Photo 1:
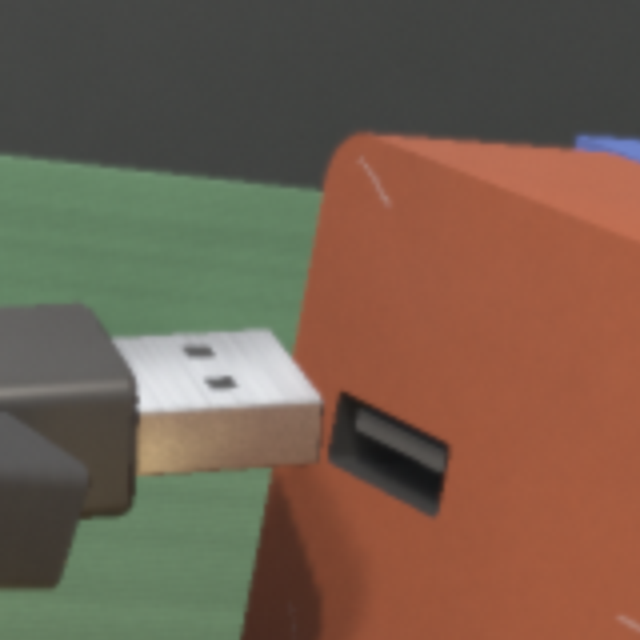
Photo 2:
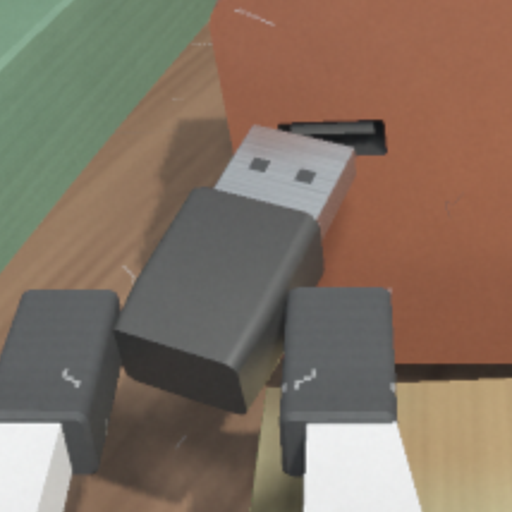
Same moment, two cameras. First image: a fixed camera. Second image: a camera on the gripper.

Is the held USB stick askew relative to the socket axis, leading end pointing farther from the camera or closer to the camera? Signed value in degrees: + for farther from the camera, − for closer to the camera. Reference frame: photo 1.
-19
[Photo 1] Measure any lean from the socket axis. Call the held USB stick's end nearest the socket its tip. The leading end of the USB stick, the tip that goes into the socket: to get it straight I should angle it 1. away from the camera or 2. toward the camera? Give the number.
1
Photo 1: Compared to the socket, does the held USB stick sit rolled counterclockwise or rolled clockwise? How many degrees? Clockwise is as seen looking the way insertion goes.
clockwise, 5°
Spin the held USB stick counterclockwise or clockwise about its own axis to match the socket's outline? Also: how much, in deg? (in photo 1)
counterclockwise, 5°
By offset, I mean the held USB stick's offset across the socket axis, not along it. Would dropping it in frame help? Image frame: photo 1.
Yes
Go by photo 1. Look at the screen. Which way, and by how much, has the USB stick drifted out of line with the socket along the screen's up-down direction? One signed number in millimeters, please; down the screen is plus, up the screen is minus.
-3.6 mm
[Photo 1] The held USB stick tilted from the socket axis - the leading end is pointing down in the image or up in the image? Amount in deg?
up, 4°
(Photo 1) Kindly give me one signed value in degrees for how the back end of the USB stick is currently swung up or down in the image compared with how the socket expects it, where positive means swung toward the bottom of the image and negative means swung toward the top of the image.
+4°
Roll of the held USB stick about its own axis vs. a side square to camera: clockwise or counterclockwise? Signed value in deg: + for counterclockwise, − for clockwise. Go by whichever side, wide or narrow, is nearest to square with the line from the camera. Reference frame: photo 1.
-23
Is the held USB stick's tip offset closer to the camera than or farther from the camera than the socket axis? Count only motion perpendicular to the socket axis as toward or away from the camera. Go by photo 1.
farther
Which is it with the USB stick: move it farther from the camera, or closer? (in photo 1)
Move it closer to the camera, 0.9 mm.
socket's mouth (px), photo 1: [387, 453]
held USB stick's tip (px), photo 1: [295, 395]
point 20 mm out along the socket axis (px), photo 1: [124, 450]
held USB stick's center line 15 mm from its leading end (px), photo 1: [63, 410]
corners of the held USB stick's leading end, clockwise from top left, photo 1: [270, 327], [325, 398], [321, 465], [267, 392]
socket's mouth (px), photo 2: [332, 139]
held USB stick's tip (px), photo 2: [305, 148]
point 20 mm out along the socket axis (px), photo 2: [310, 248]
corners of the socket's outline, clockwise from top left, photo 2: [276, 123], [384, 119], [387, 155], [282, 158]
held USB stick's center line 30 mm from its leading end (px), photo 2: [183, 364]
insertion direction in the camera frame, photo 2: [0.11, -0.68, 0.72]
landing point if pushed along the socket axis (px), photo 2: [312, 116]
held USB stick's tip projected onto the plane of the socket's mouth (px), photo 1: [379, 397]
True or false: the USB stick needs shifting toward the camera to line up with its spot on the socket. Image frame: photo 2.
False
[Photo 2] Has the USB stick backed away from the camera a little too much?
No
